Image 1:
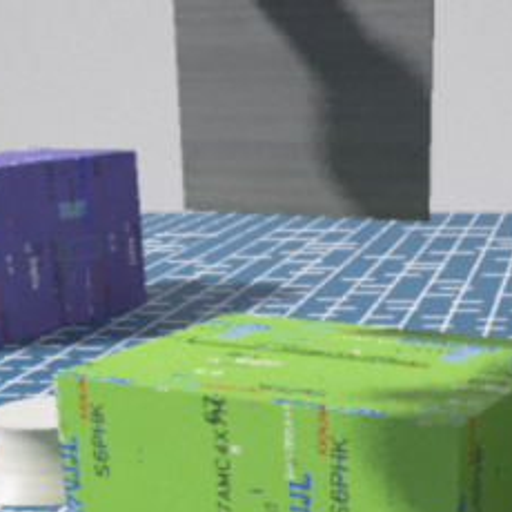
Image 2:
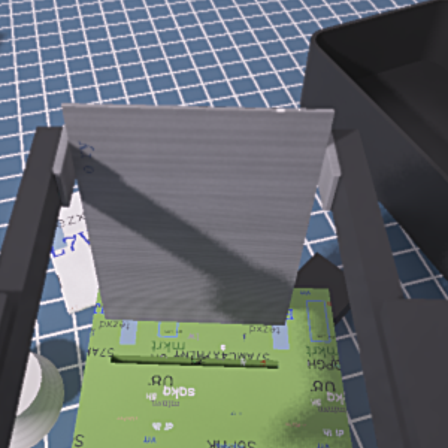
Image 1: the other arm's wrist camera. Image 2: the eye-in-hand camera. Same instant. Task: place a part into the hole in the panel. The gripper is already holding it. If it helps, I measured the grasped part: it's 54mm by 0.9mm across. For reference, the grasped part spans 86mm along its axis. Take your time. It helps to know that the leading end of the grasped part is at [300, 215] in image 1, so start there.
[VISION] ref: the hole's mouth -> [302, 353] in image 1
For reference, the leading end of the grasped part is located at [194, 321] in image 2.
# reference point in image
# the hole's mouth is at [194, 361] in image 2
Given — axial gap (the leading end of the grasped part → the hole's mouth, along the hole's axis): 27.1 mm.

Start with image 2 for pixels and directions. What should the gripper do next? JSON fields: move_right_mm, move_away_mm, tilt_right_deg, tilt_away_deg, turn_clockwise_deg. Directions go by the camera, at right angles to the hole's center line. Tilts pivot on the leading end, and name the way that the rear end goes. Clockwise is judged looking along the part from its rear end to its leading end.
{"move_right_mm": -0.2, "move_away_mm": 0.0, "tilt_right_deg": 0, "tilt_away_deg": 0, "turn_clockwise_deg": 0}
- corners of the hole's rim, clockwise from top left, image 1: [184, 342], [192, 339], [433, 364], [427, 368]
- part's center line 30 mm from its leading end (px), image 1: [297, 48]
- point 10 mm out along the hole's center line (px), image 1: [301, 303]
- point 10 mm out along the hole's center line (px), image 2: [194, 347]
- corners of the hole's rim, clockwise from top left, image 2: [111, 354], [278, 360], [278, 368], [110, 363]
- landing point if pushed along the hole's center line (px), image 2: [194, 361]
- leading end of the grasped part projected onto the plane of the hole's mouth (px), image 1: [303, 353]
